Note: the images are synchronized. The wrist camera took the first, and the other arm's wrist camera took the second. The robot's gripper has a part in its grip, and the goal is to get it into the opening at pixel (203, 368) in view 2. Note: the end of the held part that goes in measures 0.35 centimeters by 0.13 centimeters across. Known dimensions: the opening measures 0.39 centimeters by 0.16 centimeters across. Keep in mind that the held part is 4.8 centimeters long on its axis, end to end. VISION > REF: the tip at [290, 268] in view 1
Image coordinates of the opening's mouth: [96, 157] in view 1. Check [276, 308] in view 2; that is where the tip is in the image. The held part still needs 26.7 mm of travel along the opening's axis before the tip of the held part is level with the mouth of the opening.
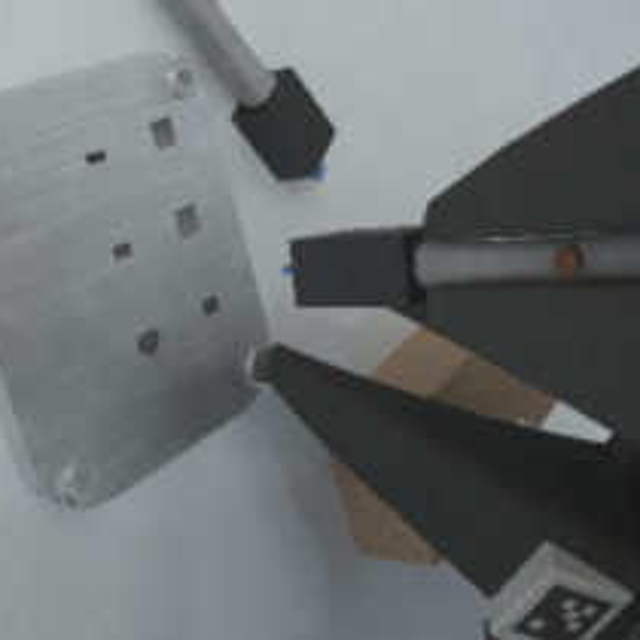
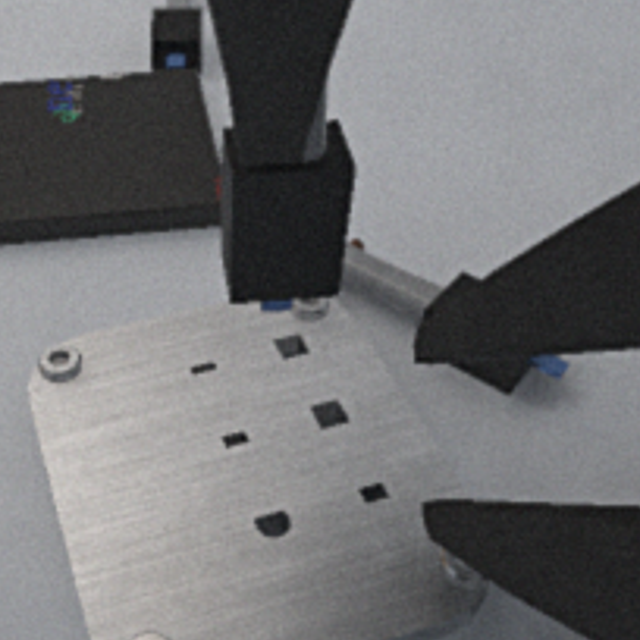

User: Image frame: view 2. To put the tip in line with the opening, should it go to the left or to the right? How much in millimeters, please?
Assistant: Left, 8.7 mm
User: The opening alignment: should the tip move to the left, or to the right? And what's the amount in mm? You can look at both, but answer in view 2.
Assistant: Left, 8.7 mm
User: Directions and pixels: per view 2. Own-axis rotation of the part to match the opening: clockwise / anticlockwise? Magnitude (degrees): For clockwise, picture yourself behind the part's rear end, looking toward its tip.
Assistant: Unclear from this view: somewhere between 6.0° anticlockwise and 36.0° anticlockwise. A closer look or another angle would help.
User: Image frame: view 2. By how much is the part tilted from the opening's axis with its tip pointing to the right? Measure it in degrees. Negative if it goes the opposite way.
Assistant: 0.0
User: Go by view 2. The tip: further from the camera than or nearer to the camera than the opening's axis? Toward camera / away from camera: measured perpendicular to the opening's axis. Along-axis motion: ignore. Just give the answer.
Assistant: Nearer
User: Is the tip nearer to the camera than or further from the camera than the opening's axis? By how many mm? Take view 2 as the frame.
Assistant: Nearer, 15.7 mm
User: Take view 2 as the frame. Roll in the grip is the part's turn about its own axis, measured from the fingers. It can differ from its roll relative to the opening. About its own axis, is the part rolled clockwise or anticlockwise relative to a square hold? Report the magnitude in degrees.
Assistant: Unclear from this view: probably between 12.0° clockwise and 18.0° anticlockwise. A closer look or another angle would help.
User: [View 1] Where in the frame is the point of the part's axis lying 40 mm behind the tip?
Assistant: [601, 254]
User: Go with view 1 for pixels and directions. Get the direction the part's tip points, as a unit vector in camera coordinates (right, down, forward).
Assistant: [-0.70, 0.09, 0.71]
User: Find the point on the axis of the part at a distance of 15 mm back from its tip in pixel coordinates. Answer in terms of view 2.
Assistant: [284, 192]
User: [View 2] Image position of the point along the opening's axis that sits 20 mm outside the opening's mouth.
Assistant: [201, 259]
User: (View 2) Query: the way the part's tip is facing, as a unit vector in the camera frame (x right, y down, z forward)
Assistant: [0.02, 0.69, 0.72]
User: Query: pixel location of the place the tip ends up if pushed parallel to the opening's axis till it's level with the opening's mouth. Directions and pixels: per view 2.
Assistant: [265, 458]
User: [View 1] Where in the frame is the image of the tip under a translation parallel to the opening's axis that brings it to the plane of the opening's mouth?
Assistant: [144, 273]
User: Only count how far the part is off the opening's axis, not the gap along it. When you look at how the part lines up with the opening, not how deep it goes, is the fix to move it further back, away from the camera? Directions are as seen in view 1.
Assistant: No
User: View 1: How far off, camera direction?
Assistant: 6.7 mm too far from the camera.
